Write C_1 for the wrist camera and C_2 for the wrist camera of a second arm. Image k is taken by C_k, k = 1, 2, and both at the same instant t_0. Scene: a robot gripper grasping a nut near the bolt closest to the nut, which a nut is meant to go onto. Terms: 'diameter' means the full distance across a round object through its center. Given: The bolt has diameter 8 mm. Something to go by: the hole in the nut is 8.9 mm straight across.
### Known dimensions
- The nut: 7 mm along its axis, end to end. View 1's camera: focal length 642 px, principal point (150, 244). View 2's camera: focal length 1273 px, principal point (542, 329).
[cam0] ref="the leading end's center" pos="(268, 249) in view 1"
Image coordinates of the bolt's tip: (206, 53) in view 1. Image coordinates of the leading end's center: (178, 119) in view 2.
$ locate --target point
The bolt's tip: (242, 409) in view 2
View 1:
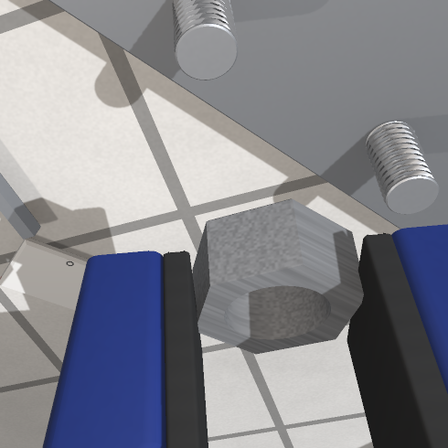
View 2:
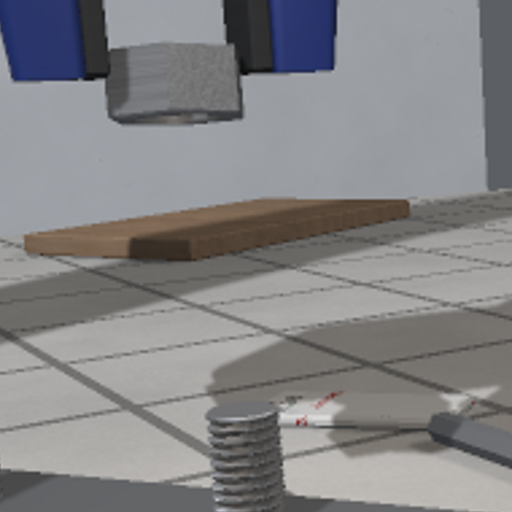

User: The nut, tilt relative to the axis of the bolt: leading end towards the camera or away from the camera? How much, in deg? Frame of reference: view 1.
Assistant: Towards, 6°
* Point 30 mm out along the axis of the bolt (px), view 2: (218, 127)
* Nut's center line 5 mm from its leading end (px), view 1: (274, 296)
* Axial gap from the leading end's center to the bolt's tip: 30.9 mm
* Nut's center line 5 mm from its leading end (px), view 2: (174, 70)
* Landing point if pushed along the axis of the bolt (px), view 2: (204, 409)
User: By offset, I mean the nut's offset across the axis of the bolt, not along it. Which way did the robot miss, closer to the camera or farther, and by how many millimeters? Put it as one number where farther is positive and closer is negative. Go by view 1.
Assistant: +2.3 mm
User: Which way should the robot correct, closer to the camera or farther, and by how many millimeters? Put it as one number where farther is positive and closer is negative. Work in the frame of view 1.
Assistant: -2.3 mm
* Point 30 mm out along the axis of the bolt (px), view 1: (226, 230)
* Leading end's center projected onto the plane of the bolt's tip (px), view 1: (237, 64)
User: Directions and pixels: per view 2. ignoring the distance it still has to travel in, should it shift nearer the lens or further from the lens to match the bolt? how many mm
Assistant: nearer the lens, 1.5 mm
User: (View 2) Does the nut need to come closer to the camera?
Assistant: Yes.
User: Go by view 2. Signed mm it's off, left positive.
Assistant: 3.9 mm
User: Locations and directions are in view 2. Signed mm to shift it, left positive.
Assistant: -3.9 mm
